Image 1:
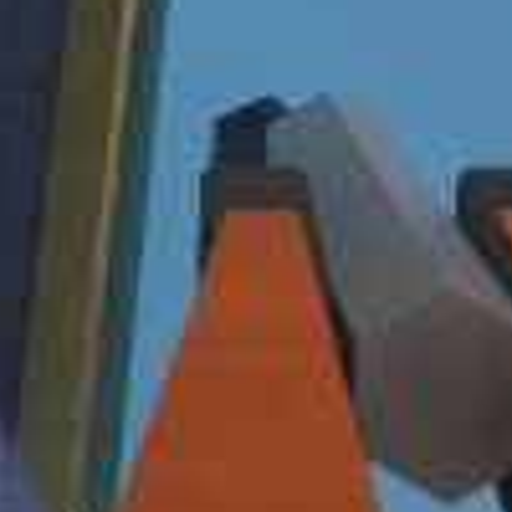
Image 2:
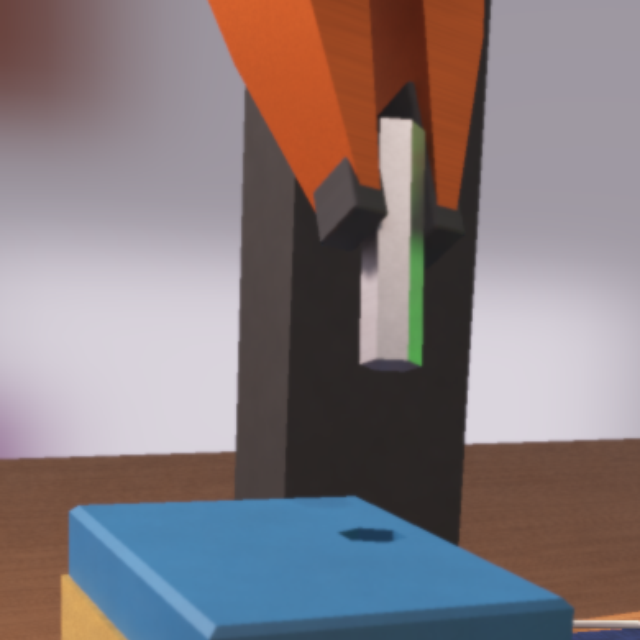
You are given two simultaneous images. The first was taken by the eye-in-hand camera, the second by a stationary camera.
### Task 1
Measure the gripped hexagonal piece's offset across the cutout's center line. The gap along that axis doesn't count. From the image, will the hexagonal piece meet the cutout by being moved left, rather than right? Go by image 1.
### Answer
No
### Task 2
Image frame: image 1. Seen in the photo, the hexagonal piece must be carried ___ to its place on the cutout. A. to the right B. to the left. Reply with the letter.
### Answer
A
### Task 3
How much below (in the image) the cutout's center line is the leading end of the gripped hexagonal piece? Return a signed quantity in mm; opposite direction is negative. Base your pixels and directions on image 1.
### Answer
0.5
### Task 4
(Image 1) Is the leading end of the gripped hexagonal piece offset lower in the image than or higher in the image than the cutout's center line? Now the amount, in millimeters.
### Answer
0.5 mm lower
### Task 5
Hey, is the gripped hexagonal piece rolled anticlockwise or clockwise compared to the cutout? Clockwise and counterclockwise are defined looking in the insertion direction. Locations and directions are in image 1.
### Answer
Anticlockwise
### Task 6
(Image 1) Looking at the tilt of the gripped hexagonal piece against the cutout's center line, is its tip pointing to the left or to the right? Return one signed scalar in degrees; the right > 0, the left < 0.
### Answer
8
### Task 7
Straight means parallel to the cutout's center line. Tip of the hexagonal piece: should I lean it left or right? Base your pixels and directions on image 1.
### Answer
Left.
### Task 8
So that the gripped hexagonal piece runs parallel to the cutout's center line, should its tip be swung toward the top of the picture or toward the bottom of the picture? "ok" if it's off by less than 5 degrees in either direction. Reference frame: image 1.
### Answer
Down
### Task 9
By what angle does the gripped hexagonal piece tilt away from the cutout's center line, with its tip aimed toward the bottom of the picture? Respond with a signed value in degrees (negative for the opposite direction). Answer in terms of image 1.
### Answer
-16
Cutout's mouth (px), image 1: [265, 160]
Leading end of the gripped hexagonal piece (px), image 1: [326, 160]
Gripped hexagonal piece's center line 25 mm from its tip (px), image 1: [373, 251]
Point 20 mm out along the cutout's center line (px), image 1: [311, 157]
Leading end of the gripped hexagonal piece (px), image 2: [390, 365]
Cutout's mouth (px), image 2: [372, 535]
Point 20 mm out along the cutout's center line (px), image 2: [376, 441]
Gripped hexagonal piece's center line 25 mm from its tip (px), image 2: [392, 248]
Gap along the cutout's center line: 36.0 mm
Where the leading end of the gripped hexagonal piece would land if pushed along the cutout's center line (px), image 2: [382, 533]
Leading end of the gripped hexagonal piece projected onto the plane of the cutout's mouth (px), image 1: [241, 164]
